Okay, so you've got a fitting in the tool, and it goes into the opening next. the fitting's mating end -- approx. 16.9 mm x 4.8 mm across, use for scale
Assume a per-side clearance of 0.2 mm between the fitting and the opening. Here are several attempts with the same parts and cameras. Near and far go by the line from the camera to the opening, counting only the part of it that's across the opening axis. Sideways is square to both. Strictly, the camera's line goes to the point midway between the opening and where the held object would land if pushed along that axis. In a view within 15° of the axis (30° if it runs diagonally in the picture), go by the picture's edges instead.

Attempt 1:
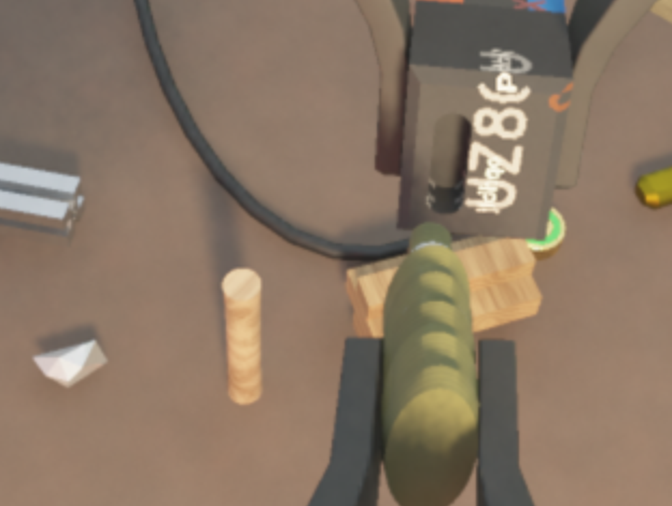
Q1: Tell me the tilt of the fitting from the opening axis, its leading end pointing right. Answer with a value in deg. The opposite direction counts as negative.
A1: -3

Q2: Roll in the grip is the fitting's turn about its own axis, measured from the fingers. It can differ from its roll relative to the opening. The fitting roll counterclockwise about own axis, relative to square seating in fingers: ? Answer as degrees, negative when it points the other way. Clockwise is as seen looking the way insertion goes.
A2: -6

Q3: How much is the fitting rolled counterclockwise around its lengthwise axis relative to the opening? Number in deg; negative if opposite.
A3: -1

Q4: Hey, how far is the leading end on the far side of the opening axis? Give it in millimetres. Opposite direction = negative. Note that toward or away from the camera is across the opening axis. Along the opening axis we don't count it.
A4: -2.6
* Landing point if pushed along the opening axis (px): [432, 149]
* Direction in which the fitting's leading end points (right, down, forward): [-0.04, -0.56, 0.82]
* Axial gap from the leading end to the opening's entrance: 26.3 mm

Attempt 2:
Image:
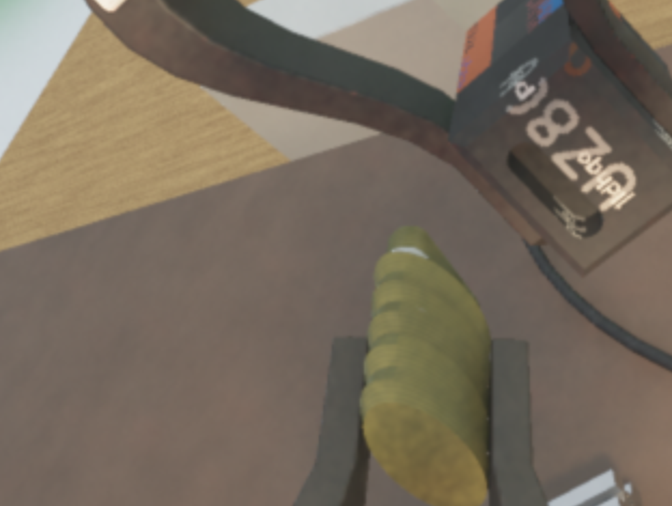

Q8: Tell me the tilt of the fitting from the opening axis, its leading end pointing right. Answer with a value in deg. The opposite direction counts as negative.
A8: -3

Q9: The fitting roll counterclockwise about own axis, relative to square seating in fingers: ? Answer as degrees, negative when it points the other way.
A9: 30

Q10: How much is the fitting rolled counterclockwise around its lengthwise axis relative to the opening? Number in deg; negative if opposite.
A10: -14

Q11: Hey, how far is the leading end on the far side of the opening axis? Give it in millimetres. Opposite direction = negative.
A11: 0.7
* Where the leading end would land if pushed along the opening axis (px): [448, 189]
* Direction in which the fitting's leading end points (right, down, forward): [0.02, -0.60, 0.80]
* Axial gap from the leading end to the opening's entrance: 23.4 mm

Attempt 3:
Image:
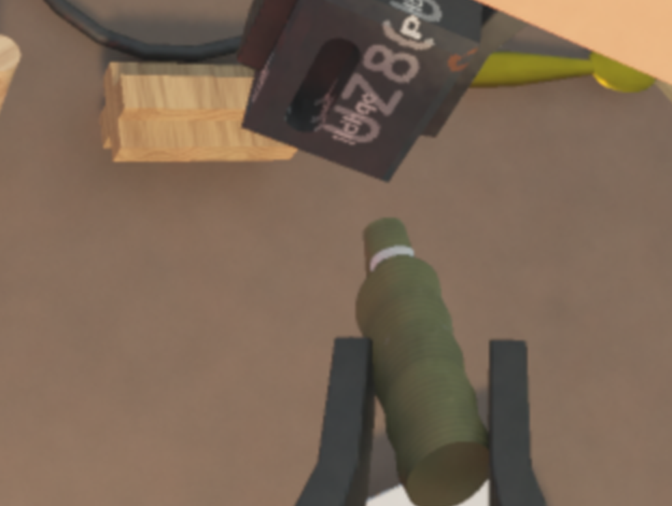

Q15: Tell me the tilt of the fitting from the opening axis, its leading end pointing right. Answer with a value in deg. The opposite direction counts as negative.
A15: -20

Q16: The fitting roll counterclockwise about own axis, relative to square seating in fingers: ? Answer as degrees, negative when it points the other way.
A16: -2

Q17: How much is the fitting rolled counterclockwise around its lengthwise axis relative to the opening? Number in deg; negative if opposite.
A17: 26

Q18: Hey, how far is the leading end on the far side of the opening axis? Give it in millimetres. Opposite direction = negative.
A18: 2.8
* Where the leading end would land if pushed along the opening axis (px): [399, 115]
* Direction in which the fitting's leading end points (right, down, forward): [-0.28, -0.78, 0.56]
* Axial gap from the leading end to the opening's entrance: 24.4 mm

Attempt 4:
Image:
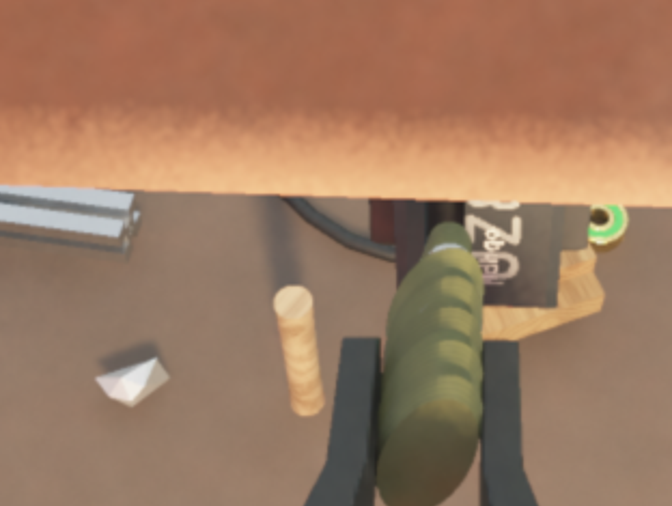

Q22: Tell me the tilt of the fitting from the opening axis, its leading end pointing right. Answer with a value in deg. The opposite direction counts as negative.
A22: -1

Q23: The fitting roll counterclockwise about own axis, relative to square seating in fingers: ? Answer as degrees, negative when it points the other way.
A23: -17

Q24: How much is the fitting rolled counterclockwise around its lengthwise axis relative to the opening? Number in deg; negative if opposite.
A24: -17

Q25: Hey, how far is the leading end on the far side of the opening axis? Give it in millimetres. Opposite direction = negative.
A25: -4.9
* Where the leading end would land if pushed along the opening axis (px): [440, 209]
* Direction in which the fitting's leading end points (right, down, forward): [0.02, -0.60, 0.80]
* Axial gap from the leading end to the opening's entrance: 11.7 mm

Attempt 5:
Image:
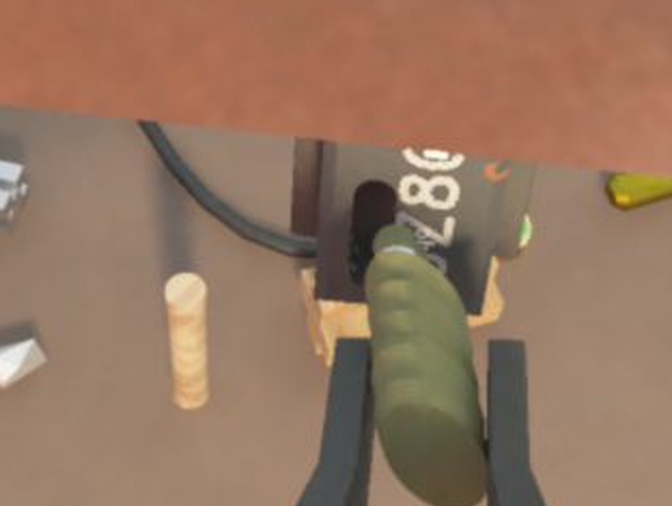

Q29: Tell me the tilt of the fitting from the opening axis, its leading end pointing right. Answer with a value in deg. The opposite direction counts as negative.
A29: -7

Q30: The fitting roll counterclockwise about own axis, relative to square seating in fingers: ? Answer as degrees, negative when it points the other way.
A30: 21

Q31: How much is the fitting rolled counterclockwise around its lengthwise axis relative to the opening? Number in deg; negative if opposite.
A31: 28

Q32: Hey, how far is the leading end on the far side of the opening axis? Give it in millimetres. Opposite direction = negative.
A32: 0.7
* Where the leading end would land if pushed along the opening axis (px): [416, 244]
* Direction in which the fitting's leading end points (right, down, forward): [-0.11, -0.60, 0.79]
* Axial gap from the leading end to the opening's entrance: 5.1 mm

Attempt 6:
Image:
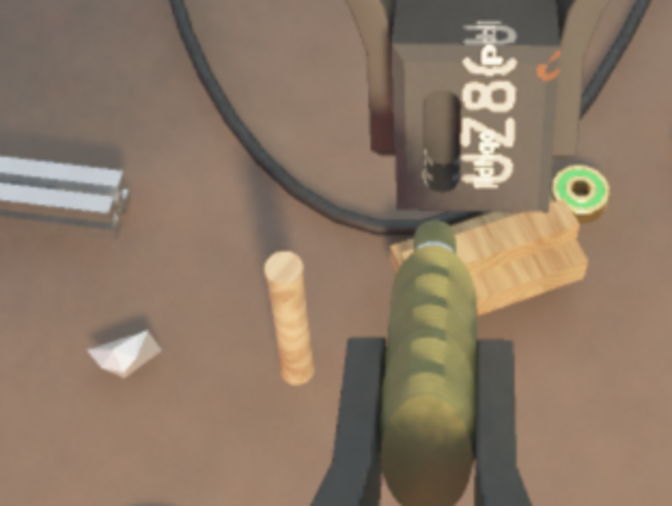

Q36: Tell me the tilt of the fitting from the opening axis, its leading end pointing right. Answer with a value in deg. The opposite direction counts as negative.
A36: 0

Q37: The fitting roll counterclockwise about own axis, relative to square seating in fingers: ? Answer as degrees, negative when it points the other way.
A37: 0

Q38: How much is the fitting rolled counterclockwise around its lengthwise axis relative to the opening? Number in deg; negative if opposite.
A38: 0

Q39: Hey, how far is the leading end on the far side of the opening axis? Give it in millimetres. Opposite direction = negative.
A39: 0.0
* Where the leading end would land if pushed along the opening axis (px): [442, 142]
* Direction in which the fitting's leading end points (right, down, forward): [0.02, -0.60, 0.80]
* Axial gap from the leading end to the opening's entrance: 26.0 mm

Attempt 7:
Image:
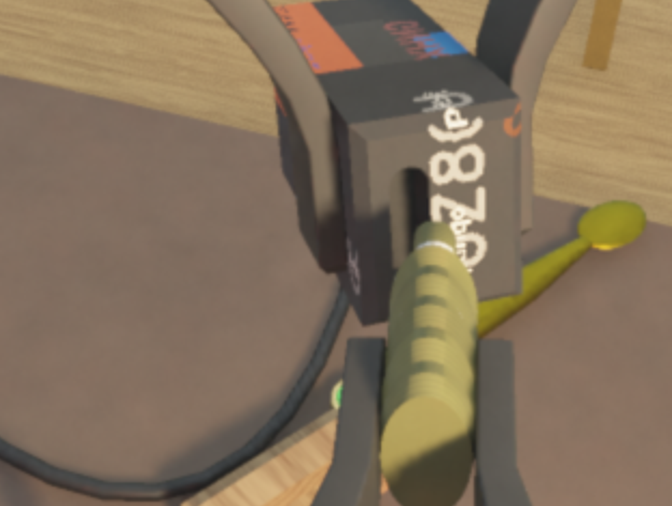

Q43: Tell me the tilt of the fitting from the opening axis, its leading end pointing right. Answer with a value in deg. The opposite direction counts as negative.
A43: 24

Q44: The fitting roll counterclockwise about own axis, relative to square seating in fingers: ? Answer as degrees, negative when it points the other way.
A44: 0

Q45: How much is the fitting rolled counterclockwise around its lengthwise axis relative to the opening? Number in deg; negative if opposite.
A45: 0

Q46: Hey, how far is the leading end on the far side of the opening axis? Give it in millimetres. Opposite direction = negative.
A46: 2.0
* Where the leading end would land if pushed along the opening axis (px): [416, 244]
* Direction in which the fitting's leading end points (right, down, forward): [0.02, -0.60, 0.80]
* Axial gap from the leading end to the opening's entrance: 7.6 mm

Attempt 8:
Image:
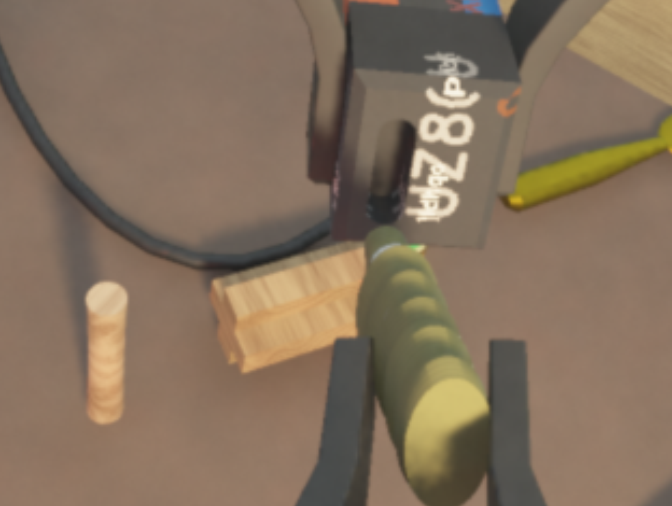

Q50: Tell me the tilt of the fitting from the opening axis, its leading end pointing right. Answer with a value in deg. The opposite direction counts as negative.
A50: -10

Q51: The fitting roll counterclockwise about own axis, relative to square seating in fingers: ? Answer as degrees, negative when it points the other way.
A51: 1

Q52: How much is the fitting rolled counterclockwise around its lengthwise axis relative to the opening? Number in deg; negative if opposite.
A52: 9

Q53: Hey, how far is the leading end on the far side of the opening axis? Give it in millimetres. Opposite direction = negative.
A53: 0.3
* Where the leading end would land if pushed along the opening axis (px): [375, 176]
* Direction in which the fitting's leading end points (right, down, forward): [-0.28, -0.52, 0.81]
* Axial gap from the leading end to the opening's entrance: 21.1 mm
